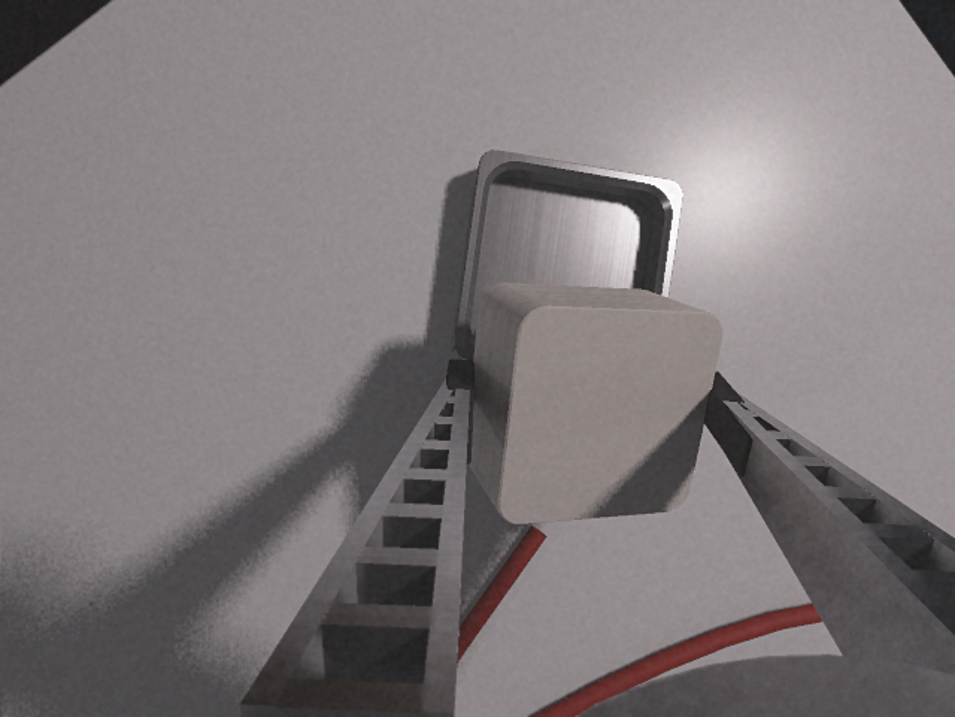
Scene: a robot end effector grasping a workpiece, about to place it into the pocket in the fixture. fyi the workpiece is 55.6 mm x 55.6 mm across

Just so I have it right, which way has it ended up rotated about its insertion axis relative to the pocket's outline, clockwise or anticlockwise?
Anticlockwise
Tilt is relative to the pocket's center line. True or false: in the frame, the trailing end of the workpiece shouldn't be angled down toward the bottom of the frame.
True
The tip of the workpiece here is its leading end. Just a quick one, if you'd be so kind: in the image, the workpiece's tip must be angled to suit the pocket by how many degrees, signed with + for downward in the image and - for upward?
+16°
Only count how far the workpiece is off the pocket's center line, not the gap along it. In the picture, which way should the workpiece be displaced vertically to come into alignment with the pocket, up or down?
Up
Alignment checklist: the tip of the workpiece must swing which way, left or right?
right
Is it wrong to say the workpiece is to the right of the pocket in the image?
Yes
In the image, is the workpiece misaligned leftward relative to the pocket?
Yes
